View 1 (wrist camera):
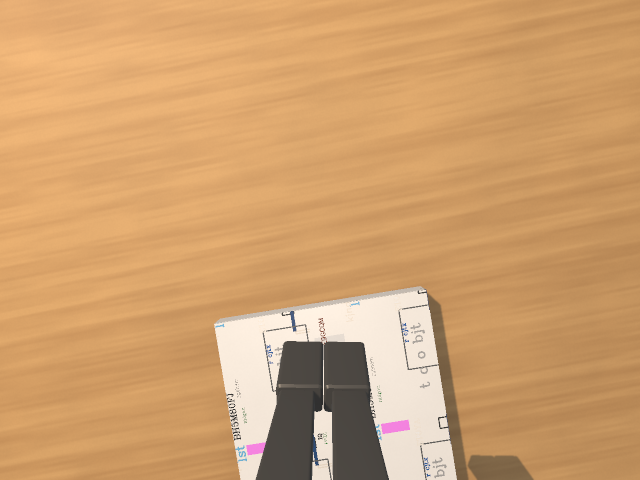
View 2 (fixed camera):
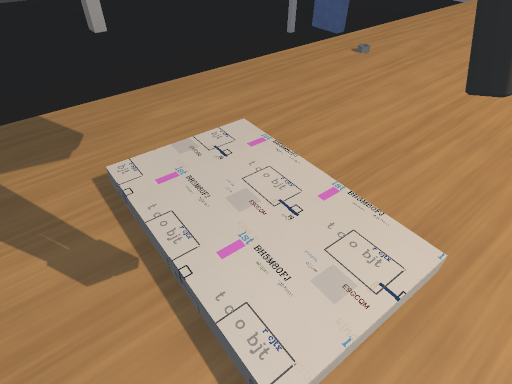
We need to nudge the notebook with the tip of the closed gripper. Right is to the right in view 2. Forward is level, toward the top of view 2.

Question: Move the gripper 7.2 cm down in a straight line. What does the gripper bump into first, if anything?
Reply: Nothing
